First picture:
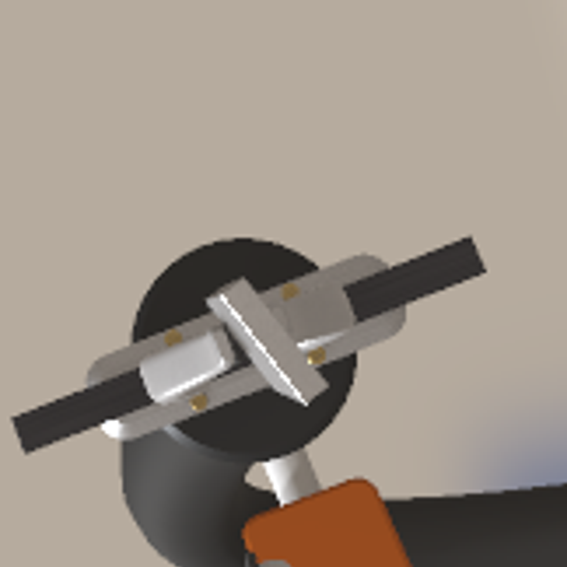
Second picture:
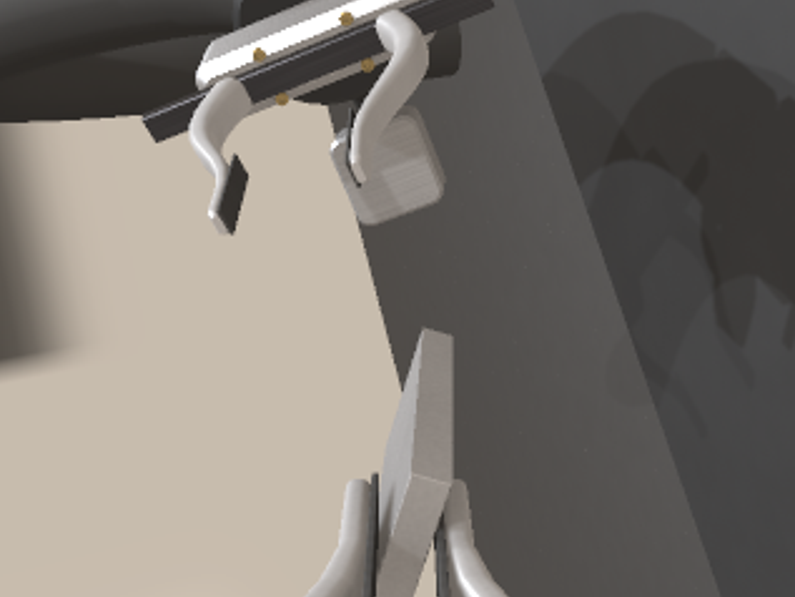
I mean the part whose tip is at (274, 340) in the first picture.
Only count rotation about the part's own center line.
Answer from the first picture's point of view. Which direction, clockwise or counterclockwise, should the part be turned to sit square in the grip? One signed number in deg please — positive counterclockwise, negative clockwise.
-16
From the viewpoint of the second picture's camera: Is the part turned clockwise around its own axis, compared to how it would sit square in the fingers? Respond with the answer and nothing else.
yes
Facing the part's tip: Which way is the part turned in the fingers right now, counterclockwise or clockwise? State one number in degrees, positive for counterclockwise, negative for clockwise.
16
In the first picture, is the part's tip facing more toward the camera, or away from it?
toward
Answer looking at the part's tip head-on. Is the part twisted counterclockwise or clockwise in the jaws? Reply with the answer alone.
counterclockwise
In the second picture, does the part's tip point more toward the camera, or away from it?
away
